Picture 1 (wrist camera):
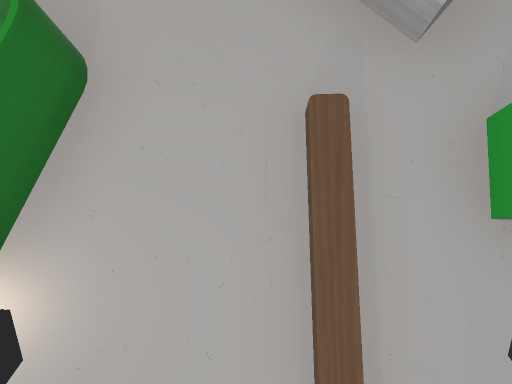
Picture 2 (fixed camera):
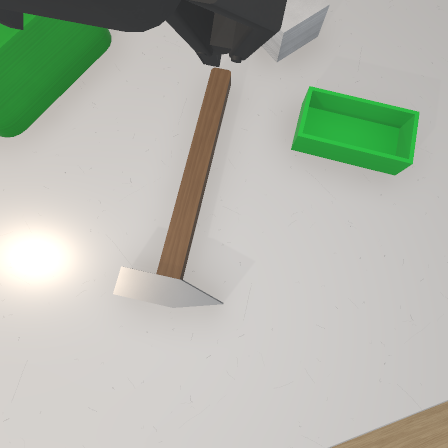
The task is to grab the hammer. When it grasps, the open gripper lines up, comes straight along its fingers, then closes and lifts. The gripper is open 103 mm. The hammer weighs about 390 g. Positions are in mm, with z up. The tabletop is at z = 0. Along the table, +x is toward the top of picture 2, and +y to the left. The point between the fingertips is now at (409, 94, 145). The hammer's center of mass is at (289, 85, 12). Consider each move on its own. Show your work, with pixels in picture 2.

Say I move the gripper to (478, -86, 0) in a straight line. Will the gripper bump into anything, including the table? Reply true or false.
Path of the gripper's tip: (113, 33) to (331, 99)
Height above the table: 145 mm to 0 mm
After 196 mm, a finger hits the tray at (370, 103).
Answer: true

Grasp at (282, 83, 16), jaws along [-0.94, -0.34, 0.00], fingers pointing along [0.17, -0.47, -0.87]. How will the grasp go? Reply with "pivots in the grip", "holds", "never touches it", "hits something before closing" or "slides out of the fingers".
Open fingertips: (152, 226) and (186, 336)
Their height above the table: 16 mm
Way in: clear.
The fingers overlap it by 13 mm from their tips.
They meet a corner or a slope.
That's too steep for friction to hold.
Answer: slides out of the fingers
